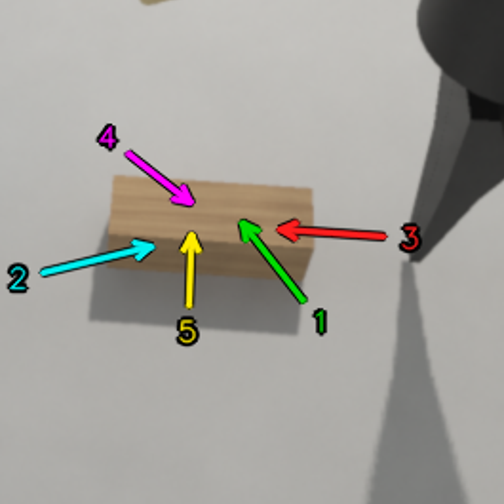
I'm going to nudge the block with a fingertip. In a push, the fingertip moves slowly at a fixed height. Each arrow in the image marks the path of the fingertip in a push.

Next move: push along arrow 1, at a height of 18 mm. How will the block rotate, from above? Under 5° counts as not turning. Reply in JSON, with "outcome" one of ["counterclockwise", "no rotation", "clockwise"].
{"outcome": "counterclockwise"}
